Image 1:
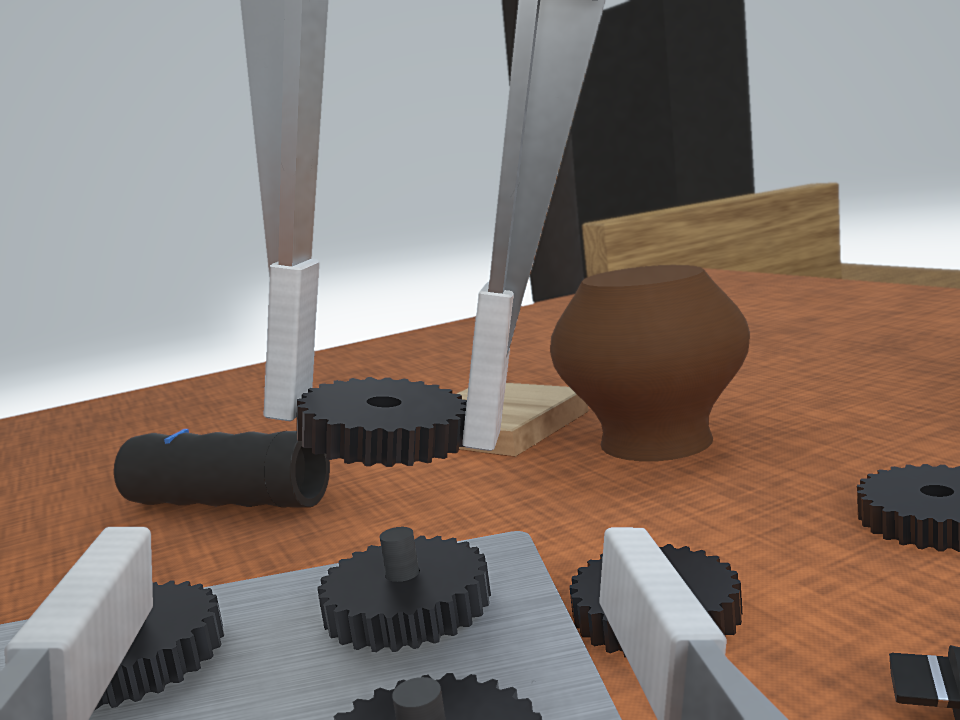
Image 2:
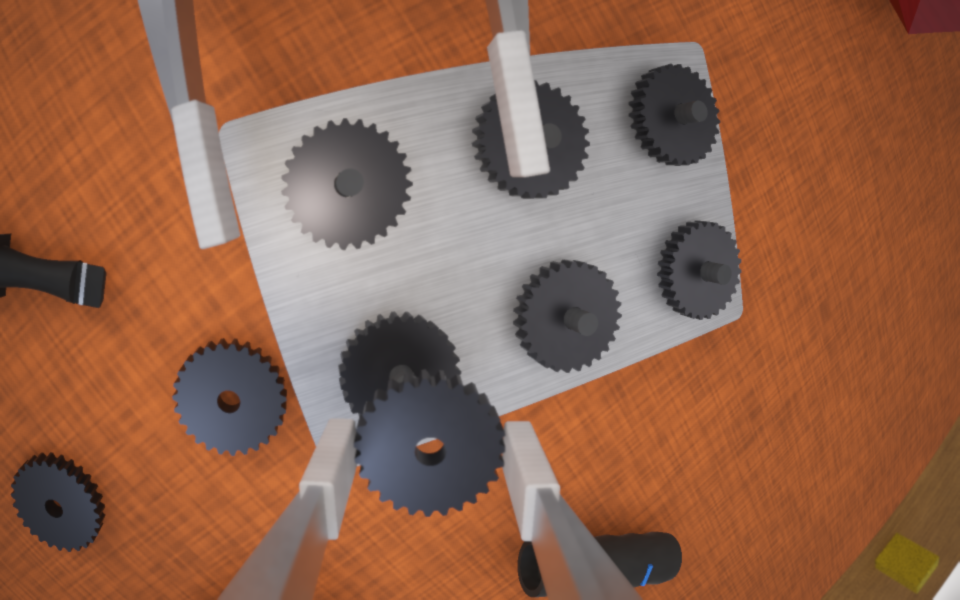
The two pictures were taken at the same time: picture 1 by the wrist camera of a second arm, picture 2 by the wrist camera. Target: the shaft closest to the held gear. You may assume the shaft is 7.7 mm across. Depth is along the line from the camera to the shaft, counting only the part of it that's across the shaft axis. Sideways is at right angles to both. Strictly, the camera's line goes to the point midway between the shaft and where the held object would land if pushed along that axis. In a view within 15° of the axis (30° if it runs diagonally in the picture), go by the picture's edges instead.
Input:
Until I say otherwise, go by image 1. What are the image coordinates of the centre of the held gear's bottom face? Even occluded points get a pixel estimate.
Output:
[382, 434]
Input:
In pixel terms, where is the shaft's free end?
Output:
[396, 534]
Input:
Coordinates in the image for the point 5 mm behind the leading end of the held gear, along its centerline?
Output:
[383, 414]
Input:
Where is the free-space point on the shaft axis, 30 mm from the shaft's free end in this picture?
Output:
[376, 409]
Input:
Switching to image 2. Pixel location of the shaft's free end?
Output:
[407, 386]
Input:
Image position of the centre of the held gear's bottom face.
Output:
[429, 439]
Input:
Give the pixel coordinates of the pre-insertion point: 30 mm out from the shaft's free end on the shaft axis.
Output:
[430, 425]
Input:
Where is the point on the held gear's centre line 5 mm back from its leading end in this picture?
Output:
[430, 447]
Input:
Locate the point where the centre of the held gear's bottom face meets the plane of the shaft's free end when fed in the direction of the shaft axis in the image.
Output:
[413, 410]
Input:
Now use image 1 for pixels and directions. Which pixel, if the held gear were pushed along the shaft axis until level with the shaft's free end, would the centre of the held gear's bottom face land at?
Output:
[396, 520]
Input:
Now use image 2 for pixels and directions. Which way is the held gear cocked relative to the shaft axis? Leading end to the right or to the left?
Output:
right
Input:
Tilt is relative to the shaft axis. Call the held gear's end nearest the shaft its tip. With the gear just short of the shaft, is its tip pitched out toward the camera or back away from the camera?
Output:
Back away from the camera
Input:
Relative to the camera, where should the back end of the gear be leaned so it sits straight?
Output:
Away from the camera
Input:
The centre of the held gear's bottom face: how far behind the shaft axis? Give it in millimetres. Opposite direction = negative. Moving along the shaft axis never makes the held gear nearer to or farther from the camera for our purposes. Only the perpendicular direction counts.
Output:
7.7
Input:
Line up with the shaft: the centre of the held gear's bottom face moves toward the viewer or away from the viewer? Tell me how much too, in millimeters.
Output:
7.7 mm toward
